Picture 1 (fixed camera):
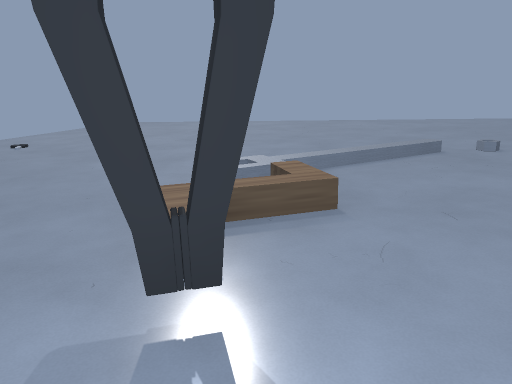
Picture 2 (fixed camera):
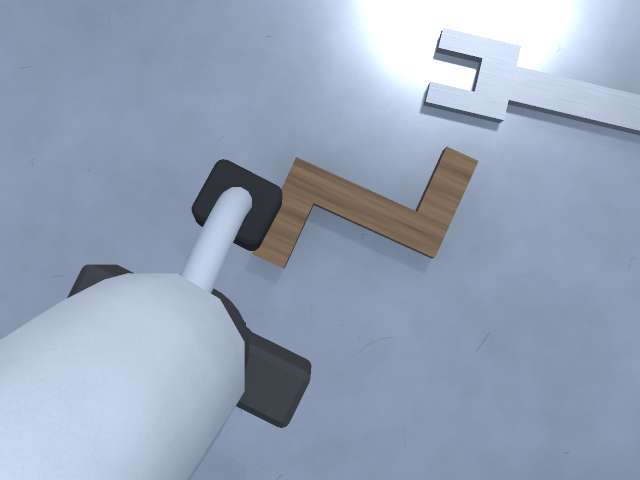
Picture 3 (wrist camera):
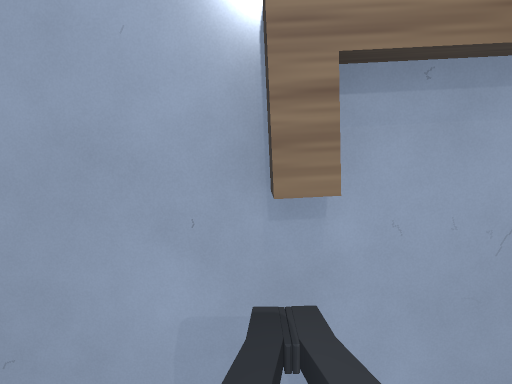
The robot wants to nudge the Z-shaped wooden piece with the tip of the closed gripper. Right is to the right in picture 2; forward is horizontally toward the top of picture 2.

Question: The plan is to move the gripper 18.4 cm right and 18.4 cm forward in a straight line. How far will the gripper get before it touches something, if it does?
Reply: About 4.2 cm
